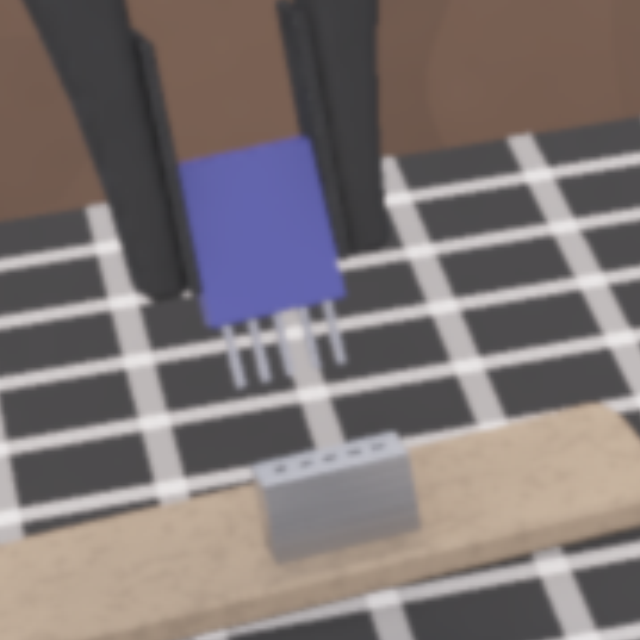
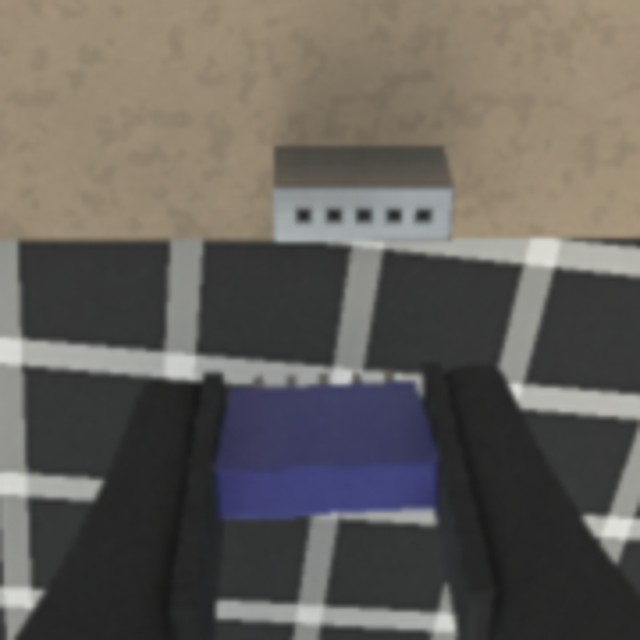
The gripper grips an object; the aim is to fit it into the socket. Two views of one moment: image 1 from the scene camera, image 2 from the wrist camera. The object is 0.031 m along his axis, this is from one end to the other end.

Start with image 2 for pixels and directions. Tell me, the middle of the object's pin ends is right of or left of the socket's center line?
left
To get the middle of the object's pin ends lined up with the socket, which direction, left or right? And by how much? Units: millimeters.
right, 5.9 mm
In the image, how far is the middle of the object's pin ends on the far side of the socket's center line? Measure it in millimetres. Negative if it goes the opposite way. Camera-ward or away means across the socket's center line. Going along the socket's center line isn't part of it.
9.7
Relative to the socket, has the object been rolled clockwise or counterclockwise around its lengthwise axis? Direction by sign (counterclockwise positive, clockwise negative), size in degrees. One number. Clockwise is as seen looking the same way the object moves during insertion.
2
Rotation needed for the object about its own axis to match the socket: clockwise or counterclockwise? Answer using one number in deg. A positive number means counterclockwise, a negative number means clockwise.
-2
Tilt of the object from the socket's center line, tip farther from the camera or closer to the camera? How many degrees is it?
farther, 16 degrees
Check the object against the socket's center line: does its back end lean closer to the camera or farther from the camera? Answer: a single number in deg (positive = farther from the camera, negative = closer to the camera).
-16
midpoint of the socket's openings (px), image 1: (329, 457)
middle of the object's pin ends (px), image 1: (291, 374)
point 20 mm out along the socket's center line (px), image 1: (307, 328)
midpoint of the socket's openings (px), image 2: (364, 217)
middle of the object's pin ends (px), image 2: (323, 377)
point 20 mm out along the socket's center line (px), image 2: (374, 303)
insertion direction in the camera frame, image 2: [-0.07, -0.59, 0.81]
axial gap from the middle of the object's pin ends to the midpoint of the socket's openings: 18.4 mm
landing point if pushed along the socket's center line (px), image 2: (320, 293)
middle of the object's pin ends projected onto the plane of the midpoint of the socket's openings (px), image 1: (312, 493)
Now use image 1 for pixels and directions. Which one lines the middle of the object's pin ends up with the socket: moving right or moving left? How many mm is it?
right, 3.2 mm
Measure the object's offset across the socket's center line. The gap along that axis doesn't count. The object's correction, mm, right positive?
3.2 mm
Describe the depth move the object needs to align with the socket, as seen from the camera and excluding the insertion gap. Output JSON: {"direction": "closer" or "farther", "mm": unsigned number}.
{"direction": "farther", "mm": 10.9}
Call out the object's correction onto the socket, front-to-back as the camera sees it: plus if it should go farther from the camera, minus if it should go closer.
+10.9 mm
